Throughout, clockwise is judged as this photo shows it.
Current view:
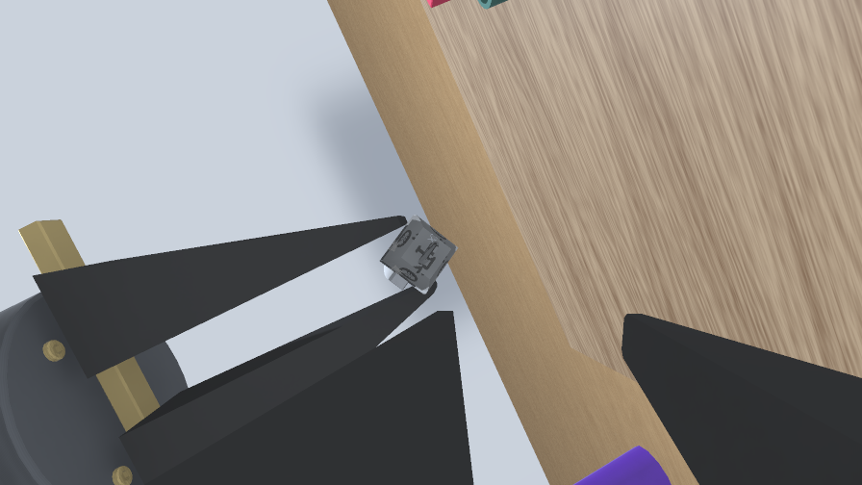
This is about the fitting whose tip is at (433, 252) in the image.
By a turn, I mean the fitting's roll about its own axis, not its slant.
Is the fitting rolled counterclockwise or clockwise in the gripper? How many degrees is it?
27.0° counterclockwise
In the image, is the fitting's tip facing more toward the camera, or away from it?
toward
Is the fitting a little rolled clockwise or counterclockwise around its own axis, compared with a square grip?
counterclockwise
